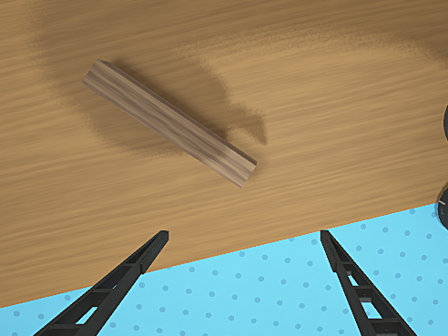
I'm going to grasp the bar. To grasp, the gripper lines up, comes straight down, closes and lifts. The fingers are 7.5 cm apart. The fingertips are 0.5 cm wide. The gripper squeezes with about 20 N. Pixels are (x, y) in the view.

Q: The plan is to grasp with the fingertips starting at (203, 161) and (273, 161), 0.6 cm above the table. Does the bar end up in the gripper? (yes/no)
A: no
